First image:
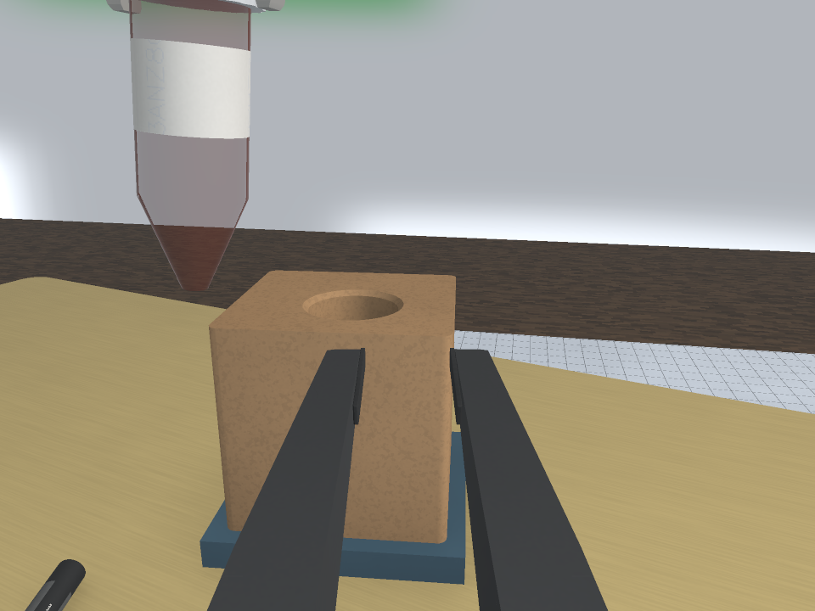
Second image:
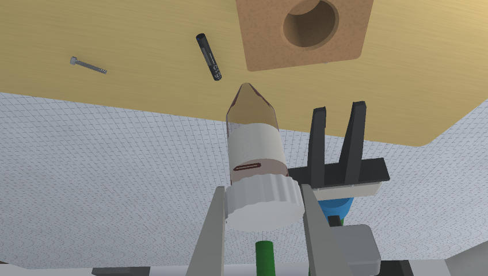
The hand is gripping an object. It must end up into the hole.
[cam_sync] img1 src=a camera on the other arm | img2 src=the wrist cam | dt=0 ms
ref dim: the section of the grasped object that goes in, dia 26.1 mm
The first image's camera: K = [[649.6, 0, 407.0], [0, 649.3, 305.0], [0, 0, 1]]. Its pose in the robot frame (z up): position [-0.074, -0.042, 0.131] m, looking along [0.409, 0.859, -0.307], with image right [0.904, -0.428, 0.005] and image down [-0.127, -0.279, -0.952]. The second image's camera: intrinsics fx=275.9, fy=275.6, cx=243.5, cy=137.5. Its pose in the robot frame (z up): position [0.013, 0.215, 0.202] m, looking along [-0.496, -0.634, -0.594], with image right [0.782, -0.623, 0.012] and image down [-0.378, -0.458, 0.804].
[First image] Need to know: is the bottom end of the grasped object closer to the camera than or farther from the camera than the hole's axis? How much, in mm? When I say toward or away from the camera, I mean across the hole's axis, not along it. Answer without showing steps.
14 mm closer
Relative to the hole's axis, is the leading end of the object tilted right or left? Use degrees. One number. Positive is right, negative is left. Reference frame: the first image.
-4.7
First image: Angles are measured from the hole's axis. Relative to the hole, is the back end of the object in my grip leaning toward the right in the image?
Yes
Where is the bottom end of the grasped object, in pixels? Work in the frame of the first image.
(195, 287)
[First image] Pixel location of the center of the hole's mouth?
(353, 303)
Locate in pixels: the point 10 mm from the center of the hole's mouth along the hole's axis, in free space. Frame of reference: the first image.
(352, 271)
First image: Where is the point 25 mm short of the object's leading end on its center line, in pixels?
(193, 190)
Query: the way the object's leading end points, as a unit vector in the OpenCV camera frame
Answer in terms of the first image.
[-0.09, 0.95, 0.31]
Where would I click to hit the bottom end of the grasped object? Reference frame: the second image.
(246, 86)
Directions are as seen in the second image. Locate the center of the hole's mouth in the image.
(309, 26)
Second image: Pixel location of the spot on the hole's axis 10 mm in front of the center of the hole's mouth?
(312, 38)
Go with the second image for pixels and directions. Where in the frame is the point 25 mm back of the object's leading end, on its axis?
(250, 119)
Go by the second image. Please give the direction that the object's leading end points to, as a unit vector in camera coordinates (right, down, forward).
[-0.09, -0.79, 0.60]
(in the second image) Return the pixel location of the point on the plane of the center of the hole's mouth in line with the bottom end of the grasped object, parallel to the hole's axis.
(245, 73)
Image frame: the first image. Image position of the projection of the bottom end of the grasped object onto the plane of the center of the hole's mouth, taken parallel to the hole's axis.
(199, 329)
